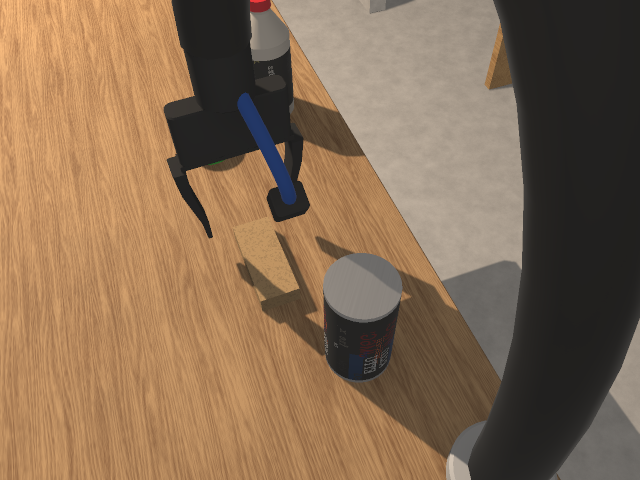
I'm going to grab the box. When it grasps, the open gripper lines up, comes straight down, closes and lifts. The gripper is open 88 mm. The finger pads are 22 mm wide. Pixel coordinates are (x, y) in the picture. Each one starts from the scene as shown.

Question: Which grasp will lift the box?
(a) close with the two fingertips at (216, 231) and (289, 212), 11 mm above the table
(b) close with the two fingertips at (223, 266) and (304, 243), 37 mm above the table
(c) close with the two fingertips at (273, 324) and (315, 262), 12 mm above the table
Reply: (a)

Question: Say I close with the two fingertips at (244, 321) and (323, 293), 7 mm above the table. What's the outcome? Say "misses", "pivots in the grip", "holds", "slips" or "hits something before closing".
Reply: hits something before closing

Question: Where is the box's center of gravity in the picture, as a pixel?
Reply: (265, 261)
